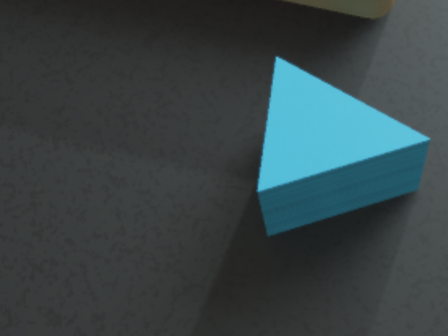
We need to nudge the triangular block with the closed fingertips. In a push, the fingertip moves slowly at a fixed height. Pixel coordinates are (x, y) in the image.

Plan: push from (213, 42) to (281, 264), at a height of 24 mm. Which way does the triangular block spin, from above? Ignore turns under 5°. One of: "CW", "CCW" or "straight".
CCW
